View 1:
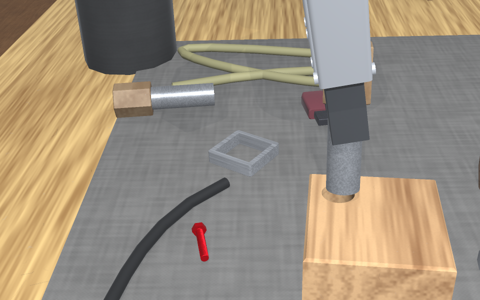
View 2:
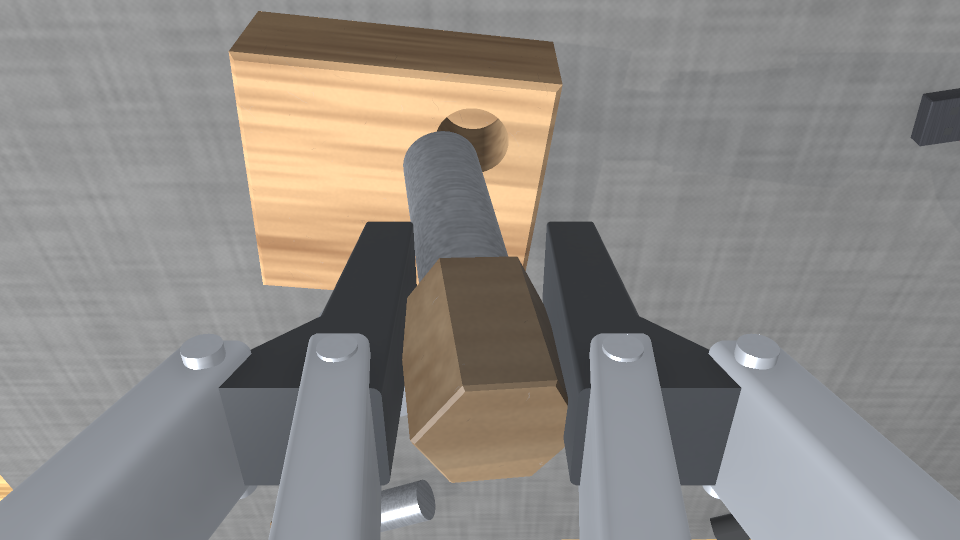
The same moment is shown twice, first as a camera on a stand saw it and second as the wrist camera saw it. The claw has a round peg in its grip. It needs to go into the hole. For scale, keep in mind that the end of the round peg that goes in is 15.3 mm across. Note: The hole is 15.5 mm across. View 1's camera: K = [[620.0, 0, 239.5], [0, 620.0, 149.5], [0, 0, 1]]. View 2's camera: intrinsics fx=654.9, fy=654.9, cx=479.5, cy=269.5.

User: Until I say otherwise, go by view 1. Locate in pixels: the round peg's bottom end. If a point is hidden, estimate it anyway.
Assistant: (342, 188)

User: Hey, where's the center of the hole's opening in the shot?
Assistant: (338, 193)

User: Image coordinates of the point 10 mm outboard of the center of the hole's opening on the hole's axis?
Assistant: (339, 175)

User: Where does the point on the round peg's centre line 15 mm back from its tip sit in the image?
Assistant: (344, 157)

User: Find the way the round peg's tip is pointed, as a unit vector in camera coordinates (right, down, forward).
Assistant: [0.03, 0.93, 0.37]

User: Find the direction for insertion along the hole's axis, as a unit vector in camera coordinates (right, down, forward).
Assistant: [0.03, 0.86, 0.51]

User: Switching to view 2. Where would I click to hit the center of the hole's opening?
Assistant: (471, 142)

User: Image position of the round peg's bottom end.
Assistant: (440, 164)

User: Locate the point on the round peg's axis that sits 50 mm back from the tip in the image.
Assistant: (480, 343)

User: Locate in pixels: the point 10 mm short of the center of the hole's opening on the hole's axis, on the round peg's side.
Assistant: (471, 167)

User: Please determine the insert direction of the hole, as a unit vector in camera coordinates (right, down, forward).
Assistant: [0.00, -0.65, 0.76]

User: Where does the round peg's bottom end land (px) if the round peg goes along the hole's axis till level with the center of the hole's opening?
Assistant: (442, 146)

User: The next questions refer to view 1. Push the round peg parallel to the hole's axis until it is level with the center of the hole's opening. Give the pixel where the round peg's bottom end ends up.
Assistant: (341, 201)

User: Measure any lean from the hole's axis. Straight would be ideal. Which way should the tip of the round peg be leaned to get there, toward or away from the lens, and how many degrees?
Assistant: Away from the lens, 9°

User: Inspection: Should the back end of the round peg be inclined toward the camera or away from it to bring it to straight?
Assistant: The back end should be inclined 9° toward the camera.

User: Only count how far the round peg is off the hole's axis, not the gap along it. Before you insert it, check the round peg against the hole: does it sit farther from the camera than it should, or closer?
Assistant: Closer

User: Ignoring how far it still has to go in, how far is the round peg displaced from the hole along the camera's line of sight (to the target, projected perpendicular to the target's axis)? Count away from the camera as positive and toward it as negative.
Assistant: -6.1 mm
